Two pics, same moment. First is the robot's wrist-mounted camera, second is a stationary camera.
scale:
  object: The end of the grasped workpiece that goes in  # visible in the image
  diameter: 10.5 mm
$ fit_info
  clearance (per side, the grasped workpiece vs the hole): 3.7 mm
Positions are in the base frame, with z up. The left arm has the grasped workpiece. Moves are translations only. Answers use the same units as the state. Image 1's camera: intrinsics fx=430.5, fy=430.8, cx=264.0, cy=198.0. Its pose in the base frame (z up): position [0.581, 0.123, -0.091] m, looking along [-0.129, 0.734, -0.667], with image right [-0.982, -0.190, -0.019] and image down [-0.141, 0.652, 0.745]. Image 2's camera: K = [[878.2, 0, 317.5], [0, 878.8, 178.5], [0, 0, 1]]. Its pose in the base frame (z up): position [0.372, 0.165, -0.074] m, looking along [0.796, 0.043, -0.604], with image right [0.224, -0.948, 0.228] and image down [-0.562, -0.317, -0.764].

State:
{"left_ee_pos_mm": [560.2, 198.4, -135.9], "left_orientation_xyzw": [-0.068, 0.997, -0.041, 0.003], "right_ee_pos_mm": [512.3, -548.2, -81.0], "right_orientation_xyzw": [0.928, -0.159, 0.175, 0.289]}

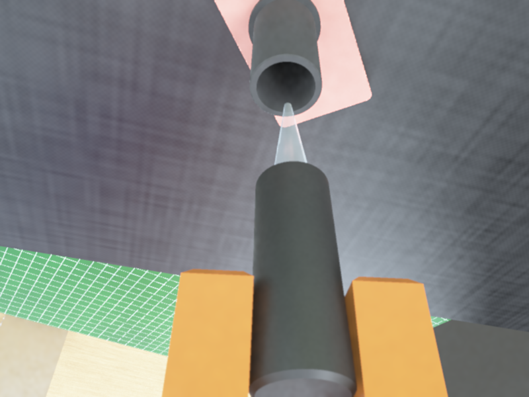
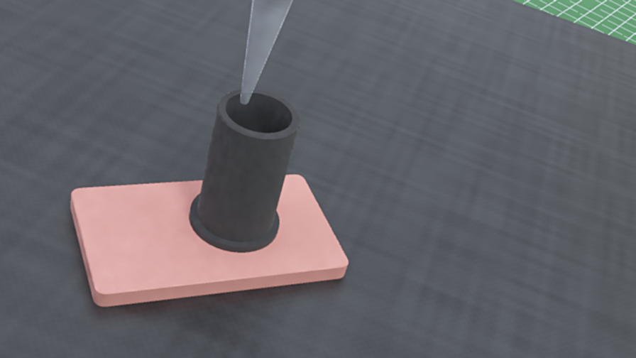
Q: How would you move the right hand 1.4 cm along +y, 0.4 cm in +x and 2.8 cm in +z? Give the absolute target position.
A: [516.3, -534.2, -53.0]

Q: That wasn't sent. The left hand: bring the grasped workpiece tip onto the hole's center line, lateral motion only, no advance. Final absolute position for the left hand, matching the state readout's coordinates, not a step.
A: [561.8, 194.1, -135.9]

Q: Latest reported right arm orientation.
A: [0.928, -0.159, 0.175, 0.289]
